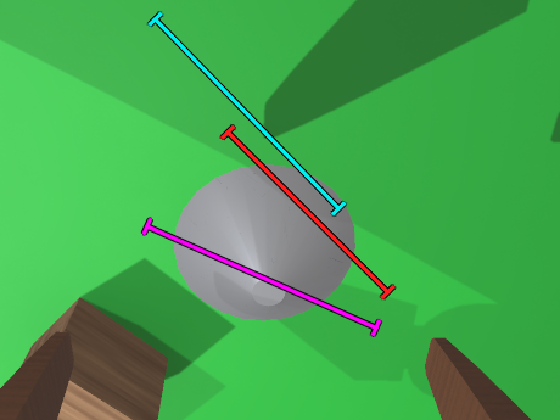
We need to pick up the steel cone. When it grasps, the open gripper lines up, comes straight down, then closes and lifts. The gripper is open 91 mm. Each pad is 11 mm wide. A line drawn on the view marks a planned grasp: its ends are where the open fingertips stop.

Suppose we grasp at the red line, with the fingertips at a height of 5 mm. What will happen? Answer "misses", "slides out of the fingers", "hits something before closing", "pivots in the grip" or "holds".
slides out of the fingers
